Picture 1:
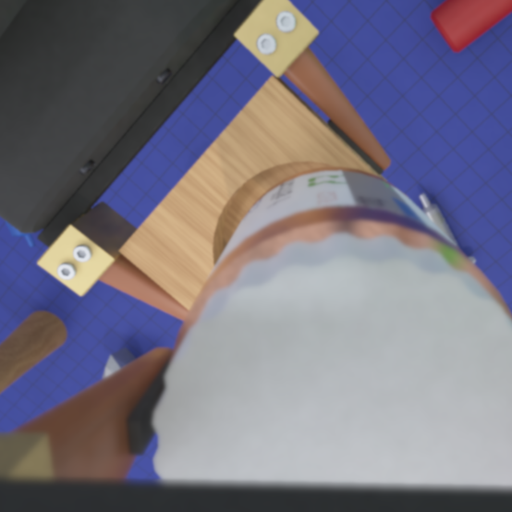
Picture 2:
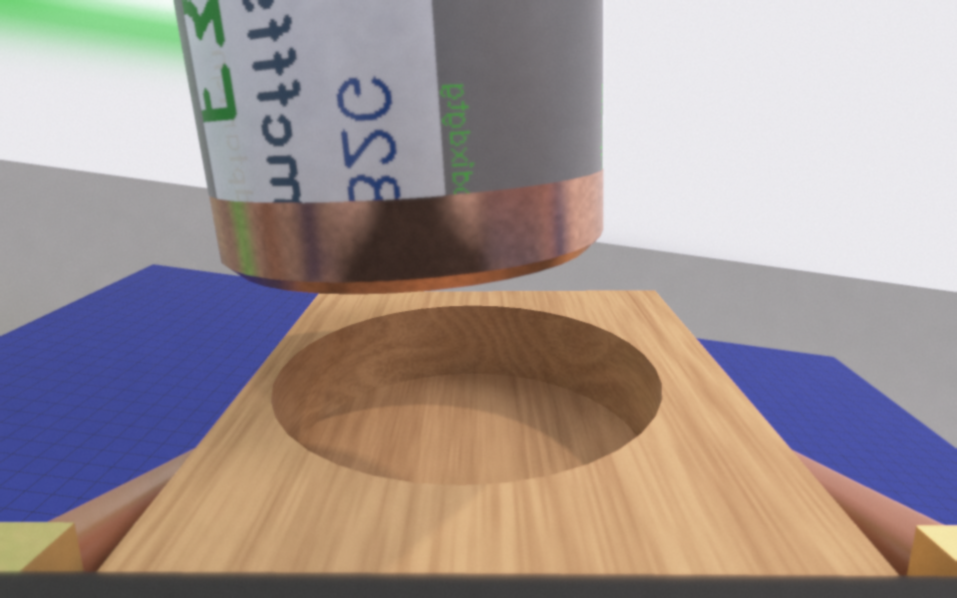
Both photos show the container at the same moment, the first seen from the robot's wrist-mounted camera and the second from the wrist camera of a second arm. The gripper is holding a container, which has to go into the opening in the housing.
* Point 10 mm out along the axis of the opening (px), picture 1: (303, 264)
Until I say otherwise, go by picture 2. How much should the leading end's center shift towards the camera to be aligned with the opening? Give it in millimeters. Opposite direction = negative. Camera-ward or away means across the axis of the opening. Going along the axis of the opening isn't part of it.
+5.8
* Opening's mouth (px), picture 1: (306, 255)
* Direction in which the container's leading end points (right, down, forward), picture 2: [0.06, 0.96, 0.29]
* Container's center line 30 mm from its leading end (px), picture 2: (399, 40)
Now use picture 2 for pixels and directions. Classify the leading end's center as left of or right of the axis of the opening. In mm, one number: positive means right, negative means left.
-7.3
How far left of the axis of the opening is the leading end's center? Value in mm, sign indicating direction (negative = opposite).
+7.3
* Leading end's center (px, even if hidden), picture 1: (333, 267)
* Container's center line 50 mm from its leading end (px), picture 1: (342, 340)
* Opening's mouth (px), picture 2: (467, 369)
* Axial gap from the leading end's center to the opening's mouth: 18.8 mm
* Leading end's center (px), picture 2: (417, 246)
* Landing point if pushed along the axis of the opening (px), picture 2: (422, 355)
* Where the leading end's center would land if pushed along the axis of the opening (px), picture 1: (335, 249)
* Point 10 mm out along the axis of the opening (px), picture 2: (466, 310)
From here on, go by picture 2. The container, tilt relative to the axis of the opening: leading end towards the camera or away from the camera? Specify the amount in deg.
Towards, 3 deg
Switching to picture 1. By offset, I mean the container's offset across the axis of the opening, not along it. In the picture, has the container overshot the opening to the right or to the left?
It has overshot to the right.
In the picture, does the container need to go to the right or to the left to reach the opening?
It needs to go to the left.
